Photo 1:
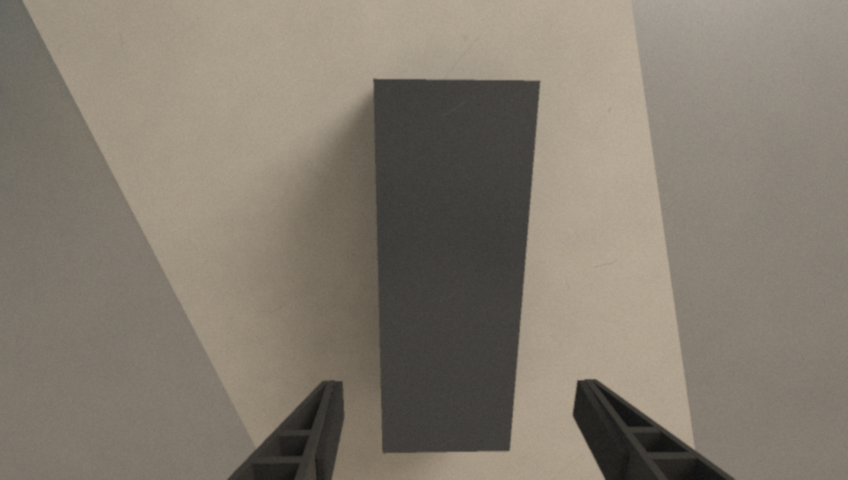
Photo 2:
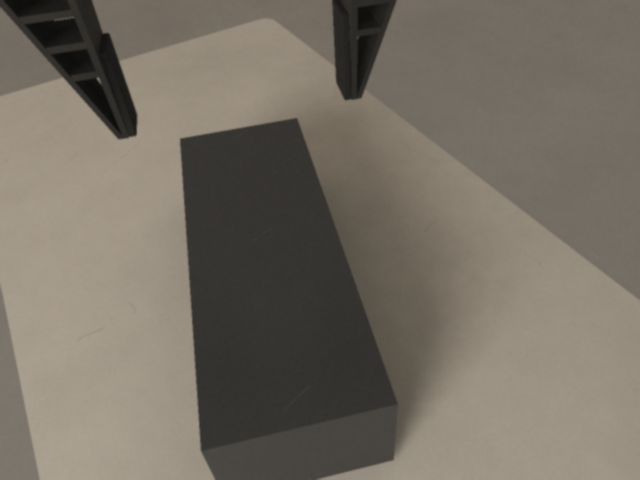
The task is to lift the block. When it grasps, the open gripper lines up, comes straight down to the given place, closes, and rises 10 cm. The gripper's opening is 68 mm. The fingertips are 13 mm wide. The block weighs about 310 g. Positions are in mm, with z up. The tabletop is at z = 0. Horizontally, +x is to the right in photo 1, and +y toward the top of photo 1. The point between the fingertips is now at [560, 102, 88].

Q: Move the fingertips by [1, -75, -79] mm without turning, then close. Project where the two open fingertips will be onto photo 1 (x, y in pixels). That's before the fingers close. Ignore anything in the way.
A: [375, 423] and [508, 422]

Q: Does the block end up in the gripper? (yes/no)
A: no
